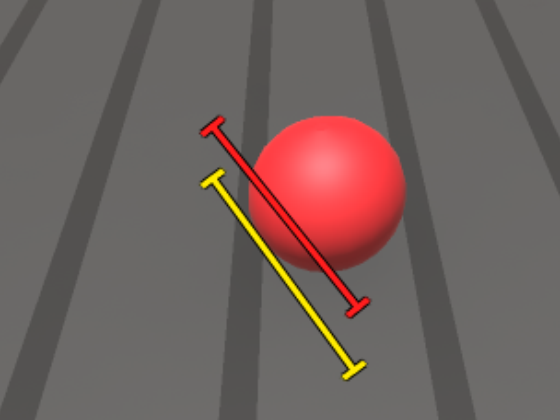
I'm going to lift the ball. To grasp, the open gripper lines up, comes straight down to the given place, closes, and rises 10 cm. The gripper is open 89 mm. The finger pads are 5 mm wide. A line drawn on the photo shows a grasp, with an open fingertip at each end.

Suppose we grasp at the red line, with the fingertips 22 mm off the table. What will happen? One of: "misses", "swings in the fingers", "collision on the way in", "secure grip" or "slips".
slips
